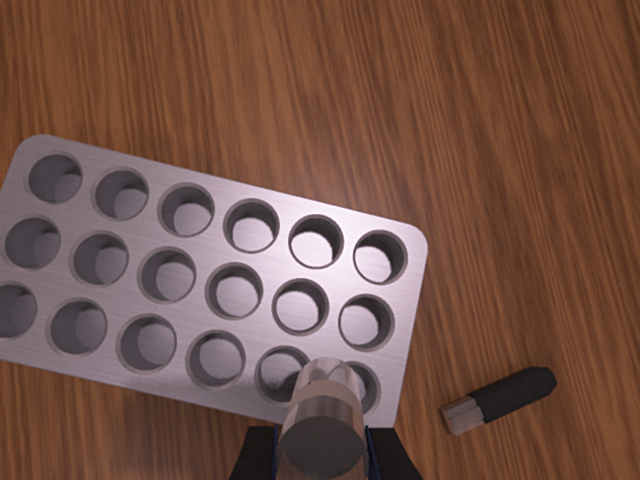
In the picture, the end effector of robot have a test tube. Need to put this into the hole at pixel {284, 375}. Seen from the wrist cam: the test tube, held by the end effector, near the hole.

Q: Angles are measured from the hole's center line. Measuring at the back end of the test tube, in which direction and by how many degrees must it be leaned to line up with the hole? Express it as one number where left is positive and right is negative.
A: -6.5°
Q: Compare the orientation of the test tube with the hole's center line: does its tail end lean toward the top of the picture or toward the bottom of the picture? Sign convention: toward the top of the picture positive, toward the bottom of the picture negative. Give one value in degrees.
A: -9.0
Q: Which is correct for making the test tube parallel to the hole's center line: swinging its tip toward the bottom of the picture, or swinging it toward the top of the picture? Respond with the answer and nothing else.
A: down
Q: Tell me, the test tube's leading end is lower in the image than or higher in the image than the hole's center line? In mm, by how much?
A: 1.6 mm higher
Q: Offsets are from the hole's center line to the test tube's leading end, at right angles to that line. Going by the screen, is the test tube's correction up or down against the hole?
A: The correction is down on the screen.
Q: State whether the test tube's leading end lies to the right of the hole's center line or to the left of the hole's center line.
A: right
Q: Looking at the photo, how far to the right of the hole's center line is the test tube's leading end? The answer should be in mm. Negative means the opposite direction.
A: 14.9
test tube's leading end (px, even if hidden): (327, 386)
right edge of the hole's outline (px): (310, 375)
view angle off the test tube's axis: 19.0°
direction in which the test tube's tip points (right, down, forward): [0.04, 0.00, 1.00]
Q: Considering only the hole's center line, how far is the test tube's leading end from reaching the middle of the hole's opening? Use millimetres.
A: Unclear from nearly end-on: about 24 to 44 mm. A look from the side would settle it.
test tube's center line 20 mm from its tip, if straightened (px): (333, 399)
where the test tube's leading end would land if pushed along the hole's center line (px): (319, 371)
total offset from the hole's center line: 15.0 mm
